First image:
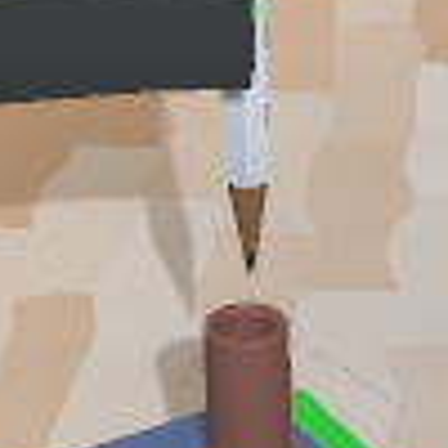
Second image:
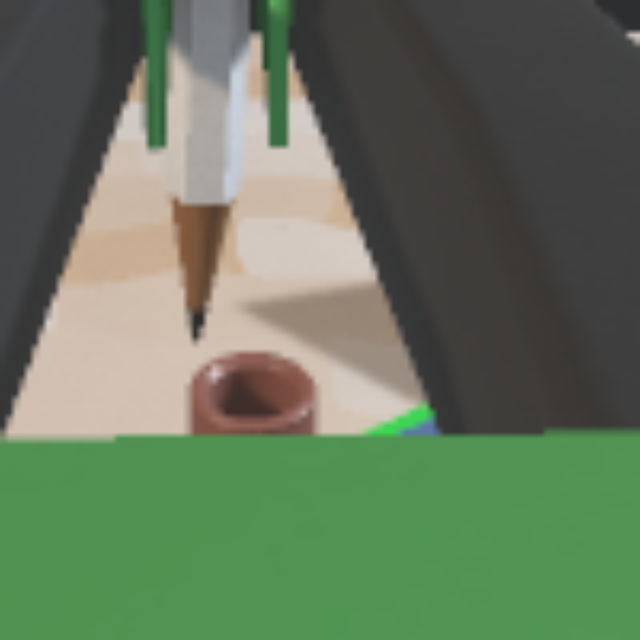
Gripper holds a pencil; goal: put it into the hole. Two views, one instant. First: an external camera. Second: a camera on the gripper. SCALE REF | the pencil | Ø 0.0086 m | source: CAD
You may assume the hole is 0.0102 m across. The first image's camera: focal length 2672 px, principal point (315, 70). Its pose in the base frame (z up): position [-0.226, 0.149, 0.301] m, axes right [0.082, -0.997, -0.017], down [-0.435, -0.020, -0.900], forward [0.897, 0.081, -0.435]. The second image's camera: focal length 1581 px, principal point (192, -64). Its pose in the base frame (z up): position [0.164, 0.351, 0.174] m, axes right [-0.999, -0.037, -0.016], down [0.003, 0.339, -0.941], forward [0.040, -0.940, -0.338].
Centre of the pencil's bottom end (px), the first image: (250, 273)
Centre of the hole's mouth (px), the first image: (246, 323)
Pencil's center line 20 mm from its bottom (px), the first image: (247, 173)
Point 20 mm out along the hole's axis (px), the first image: (242, 220)
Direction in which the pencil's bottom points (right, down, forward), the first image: [0.02, 0.88, 0.48]
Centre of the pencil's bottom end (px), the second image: (195, 340)
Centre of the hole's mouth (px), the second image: (252, 387)
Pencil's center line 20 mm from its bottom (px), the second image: (202, 184)
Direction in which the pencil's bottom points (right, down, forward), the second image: [-0.04, 0.94, 0.34]
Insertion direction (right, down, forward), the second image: [0.02, 0.94, 0.34]
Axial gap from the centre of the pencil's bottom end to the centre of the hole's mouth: 0.61 cm
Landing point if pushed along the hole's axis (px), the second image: (196, 385)
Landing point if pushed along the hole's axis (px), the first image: (251, 303)
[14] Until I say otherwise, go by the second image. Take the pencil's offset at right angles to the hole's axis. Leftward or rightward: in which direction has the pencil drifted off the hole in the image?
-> Leftward
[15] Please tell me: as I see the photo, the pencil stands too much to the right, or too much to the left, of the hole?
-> Too much to the left
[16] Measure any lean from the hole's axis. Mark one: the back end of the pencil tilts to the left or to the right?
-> right
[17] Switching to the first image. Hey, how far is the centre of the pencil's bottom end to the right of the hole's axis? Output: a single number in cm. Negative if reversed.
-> +0.11
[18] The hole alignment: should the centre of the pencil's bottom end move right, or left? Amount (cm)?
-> 0.11 cm left
